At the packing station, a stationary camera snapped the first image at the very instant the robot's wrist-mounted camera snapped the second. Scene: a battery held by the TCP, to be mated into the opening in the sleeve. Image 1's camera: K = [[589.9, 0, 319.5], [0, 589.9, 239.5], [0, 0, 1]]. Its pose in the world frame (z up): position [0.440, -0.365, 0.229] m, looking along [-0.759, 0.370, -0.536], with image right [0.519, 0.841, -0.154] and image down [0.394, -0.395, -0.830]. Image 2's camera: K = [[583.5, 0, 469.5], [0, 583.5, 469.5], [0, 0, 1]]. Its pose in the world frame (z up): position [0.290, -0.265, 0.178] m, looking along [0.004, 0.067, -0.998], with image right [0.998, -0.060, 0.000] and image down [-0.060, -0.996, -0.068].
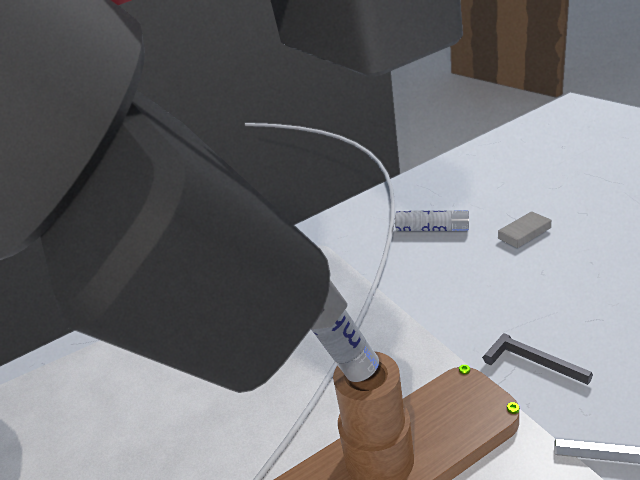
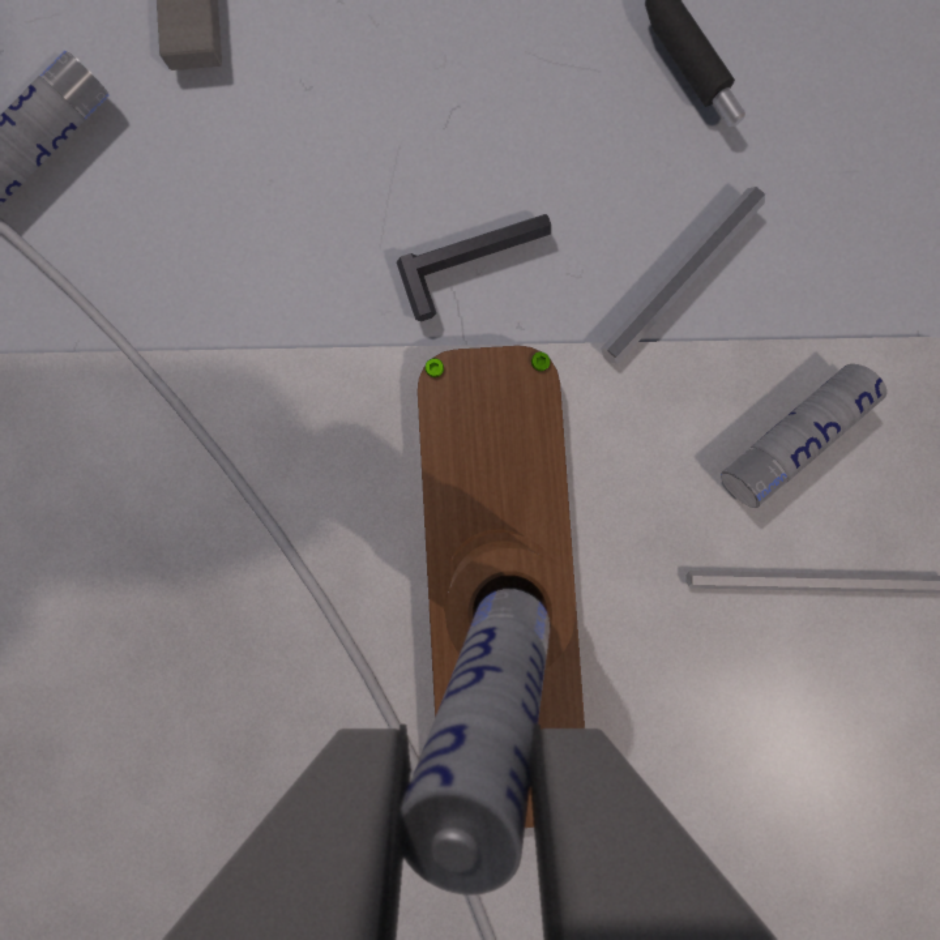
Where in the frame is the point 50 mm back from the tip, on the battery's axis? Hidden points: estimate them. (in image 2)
(456, 845)

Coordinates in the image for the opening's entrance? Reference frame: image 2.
(510, 613)

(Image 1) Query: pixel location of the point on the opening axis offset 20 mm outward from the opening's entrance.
(360, 336)

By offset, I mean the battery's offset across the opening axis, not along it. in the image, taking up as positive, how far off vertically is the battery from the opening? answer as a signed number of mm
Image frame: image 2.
-1.0 mm

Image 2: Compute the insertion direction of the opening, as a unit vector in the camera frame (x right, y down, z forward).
[0.00, 0.07, 1.00]

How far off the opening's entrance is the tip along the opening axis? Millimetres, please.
4.5 mm

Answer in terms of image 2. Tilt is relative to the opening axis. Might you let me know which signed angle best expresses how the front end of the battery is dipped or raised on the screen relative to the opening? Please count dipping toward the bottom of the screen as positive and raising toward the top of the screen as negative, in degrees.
-17.5°

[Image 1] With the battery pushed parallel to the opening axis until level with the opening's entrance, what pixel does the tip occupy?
(364, 375)

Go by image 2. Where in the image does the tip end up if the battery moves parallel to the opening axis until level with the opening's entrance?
(510, 618)

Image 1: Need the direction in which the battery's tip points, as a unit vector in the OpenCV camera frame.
[0.50, 0.74, 0.45]

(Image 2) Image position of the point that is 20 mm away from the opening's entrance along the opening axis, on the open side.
(518, 635)

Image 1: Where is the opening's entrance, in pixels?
(366, 374)

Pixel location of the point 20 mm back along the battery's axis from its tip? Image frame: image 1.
(337, 332)

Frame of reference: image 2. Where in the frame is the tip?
(512, 622)

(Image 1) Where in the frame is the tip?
(362, 367)

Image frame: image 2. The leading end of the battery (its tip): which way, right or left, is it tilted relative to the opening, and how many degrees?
Right, 11.1°

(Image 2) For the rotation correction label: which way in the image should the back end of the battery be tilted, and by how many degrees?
Right, 11.1°

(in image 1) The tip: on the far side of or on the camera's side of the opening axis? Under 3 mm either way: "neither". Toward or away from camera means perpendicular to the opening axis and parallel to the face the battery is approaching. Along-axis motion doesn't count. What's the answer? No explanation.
neither

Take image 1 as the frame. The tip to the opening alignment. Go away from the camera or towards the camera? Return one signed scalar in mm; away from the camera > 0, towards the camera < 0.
0.5
